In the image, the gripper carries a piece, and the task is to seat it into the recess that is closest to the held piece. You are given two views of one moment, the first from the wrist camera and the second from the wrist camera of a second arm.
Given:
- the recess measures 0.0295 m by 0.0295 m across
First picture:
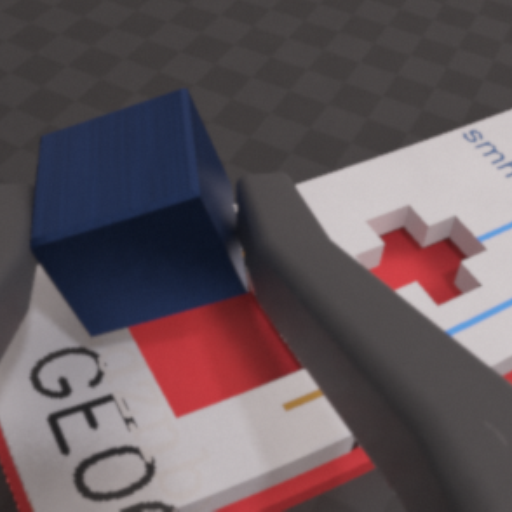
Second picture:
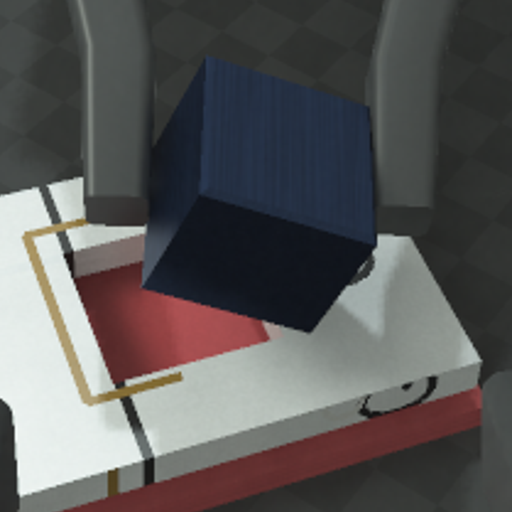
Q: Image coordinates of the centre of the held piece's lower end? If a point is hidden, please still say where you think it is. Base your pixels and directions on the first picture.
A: (166, 260)
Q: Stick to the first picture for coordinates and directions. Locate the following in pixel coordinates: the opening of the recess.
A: (214, 333)
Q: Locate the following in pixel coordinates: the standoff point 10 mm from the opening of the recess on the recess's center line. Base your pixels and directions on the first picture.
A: (216, 301)
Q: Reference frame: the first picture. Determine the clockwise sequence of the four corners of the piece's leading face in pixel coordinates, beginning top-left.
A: (99, 231), (228, 191), (244, 294), (98, 335)
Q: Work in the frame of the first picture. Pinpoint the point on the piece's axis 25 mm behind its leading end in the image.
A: (111, 163)
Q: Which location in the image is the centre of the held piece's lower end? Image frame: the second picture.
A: (227, 244)
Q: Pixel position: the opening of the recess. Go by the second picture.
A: (171, 294)
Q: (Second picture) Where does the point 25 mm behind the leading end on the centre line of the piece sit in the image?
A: (290, 147)
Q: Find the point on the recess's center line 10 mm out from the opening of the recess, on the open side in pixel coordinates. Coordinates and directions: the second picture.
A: (171, 255)
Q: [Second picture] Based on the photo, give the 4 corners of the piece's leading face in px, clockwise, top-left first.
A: (154, 160), (302, 203), (302, 330), (145, 288)
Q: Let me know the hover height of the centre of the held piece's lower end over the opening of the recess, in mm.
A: 17 mm
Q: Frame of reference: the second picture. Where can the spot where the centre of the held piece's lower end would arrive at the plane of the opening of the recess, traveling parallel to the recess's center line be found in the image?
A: (224, 314)
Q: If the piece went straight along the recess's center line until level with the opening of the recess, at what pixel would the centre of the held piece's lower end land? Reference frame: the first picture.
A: (166, 319)
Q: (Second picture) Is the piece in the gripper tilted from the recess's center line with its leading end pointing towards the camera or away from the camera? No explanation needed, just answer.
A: away
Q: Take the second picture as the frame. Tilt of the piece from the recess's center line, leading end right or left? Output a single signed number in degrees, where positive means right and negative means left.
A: -21
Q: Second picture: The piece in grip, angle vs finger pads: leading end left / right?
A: left
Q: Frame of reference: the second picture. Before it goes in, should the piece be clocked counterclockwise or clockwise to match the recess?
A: counterclockwise
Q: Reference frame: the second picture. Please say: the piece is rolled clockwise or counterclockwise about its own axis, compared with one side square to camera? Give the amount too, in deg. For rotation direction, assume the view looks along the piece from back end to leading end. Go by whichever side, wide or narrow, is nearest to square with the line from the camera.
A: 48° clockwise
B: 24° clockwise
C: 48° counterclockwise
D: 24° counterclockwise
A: D
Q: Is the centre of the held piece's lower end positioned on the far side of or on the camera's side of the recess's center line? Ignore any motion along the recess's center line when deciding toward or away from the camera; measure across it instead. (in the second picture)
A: camera's side
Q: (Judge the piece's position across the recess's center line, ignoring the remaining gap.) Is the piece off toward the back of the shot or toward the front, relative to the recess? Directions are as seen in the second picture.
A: Toward the front
